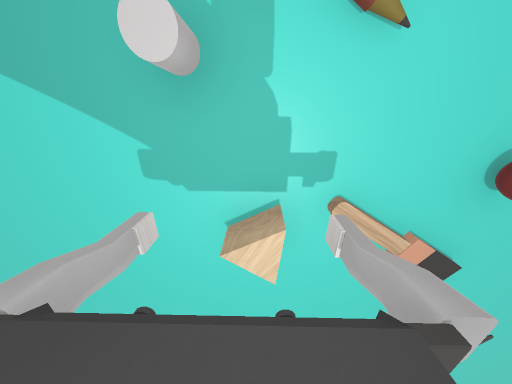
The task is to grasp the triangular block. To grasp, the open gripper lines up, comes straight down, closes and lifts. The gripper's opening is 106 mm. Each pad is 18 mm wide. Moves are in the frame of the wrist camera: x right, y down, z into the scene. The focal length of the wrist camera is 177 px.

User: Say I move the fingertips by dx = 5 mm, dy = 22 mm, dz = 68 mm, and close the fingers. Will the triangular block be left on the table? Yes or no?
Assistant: No
